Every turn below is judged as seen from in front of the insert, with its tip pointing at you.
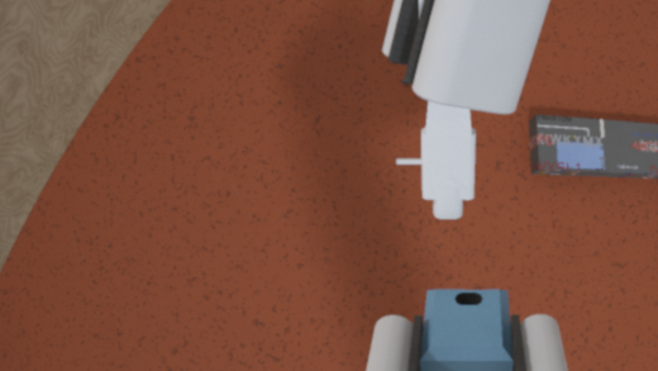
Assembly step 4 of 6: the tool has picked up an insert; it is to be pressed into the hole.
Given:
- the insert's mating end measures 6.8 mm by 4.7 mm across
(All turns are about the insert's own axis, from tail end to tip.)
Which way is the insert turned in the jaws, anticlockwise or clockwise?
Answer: anticlockwise

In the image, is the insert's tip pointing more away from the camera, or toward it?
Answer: away

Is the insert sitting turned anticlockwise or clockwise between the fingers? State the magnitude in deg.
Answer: 19° anticlockwise
